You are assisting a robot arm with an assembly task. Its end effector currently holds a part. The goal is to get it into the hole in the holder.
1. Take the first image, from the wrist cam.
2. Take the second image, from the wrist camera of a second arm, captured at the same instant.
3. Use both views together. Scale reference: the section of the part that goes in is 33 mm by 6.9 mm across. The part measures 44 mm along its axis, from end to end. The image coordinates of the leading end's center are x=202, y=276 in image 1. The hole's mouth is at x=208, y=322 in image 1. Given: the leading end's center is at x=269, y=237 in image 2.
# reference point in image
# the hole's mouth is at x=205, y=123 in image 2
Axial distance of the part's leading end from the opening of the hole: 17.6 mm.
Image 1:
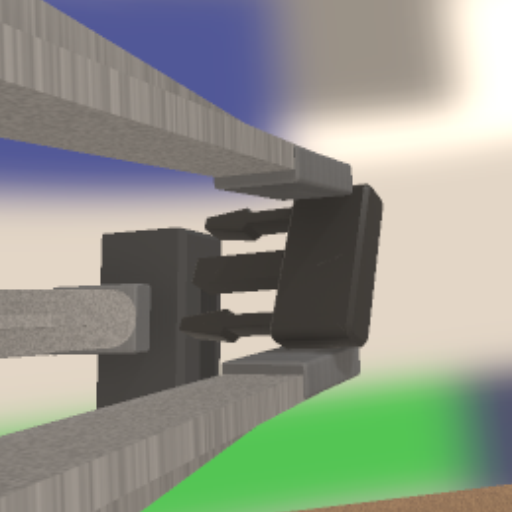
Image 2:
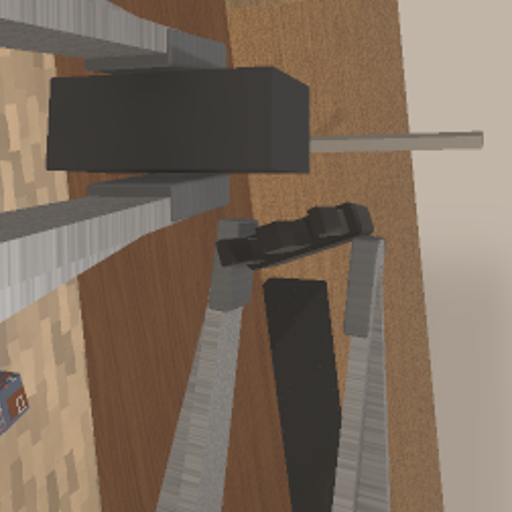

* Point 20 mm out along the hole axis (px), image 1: x=269, y=320
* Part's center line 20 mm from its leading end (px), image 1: x=273, y=270
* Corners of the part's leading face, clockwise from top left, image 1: x=206, y=216, x=223, y=229, x=197, y=339, x=178, y=329
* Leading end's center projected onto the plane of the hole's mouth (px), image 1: x=142, y=280
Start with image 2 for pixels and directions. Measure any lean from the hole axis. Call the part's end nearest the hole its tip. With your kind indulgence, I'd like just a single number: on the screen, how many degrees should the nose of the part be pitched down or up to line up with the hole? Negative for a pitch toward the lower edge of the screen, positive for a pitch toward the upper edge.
-3°
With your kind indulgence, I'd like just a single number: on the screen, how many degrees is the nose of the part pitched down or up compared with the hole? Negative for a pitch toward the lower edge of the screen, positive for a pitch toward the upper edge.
+3°
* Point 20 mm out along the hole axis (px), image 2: x=237, y=131
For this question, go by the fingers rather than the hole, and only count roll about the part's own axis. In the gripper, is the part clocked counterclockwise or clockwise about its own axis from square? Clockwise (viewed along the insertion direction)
Clockwise
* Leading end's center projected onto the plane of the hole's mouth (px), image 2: x=243, y=242
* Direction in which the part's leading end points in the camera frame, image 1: [-0.94, 0.08, 0.34]
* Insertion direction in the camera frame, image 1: [-0.95, 0.06, 0.29]
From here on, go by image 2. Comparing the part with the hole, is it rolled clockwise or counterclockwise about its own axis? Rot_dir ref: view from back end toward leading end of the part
Clockwise
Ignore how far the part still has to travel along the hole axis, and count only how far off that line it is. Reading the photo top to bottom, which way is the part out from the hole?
Toward the bottom
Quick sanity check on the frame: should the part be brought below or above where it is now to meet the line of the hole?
Above
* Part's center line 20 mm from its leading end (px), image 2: x=293, y=236
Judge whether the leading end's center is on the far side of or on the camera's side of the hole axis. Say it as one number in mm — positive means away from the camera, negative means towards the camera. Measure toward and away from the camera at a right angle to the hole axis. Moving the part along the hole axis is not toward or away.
-11.3
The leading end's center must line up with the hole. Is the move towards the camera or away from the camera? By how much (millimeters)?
11.3 mm away
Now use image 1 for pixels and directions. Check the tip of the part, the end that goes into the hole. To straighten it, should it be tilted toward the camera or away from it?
Toward the camera
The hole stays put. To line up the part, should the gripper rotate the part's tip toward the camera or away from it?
Rotate the tip 3° toward the camera.
